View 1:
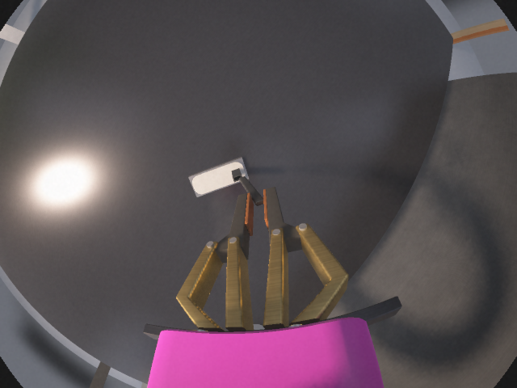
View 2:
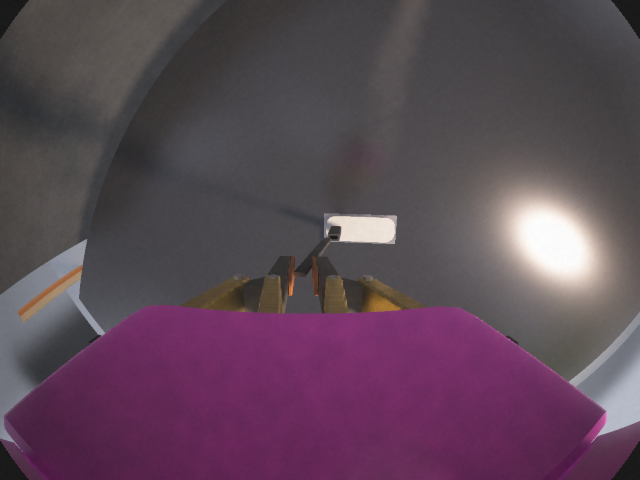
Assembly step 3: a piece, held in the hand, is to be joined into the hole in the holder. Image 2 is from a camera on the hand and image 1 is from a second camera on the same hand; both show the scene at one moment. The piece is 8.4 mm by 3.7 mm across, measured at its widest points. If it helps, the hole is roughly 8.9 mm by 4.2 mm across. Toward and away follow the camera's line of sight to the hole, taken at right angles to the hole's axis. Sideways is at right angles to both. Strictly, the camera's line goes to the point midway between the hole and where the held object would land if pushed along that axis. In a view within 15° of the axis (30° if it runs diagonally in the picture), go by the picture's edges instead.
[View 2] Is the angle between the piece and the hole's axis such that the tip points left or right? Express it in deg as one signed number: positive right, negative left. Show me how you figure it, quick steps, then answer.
Tip at (327,239)
50 mm back along its center line: (313,257)
If it were straight, that would be at (319,257)
The difference has a component of 5.8 px left
At about 1.36 px/mm, that's 5.8 / 1.36 = 4.3 mm
Its back end leans asin(4.3 / 50) = 5° that way, so its tip points right
=> 5
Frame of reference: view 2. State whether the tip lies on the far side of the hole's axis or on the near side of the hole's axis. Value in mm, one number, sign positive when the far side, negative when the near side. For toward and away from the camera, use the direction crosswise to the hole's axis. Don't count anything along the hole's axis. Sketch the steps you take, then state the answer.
View 2: tip at (327,239), hole at (333,237)
View 1: tip at (242,178), hole at (237,178)
Let g be the gap along the axis, d the offset away from view 2's camera, and s the offset to the right in view 2
s ≈ -4.7 mm
In view 2 it looks 3.7 mm out along the axis: 0.28 g + 0.96 d + 0.04 s = 3.7
In view 1 it looks 1.5 mm out along the axis: 0.26 g - 0.93 d - 0.25 s = 1.5
Solving: g = 7.7 mm, d = 1.8 mm
=> 1.8
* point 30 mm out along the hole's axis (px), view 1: (239,185)
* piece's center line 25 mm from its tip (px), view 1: (246,183)
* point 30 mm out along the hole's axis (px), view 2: (330,246)
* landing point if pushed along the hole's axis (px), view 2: (328,237)
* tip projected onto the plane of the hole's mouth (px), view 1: (241,176)
